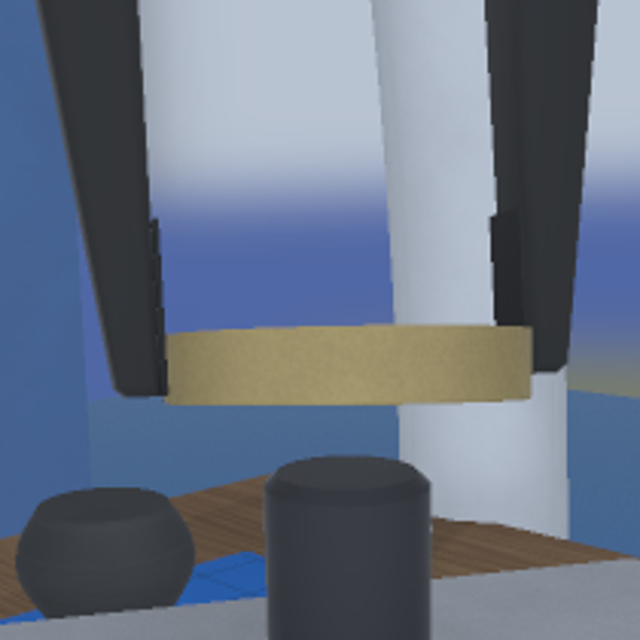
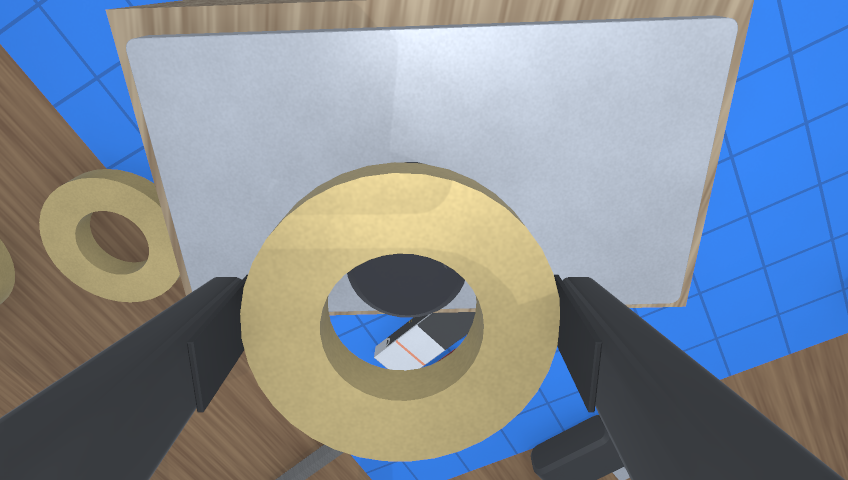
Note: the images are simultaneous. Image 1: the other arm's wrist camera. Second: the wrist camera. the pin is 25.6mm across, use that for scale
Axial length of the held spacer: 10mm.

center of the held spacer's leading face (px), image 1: (344, 400)
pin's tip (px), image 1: (346, 471)
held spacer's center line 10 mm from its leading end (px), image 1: (343, 334)
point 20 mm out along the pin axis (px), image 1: (344, 341)
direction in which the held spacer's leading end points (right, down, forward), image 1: [0.02, 1.00, 0.02]
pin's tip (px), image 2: (406, 272)
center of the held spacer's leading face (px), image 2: (402, 305)
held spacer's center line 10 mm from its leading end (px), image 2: (402, 330)
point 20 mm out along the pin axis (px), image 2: (401, 330)
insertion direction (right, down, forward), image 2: [0.00, -0.45, 0.89]
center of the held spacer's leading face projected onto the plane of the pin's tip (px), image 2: (405, 275)
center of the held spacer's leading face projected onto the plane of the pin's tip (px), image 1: (345, 472)
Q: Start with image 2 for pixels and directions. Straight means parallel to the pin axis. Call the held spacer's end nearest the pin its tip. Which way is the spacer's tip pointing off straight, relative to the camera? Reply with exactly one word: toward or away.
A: away
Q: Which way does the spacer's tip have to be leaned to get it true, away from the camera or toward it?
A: Toward
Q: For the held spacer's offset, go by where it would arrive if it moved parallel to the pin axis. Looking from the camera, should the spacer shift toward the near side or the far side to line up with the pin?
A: Near side
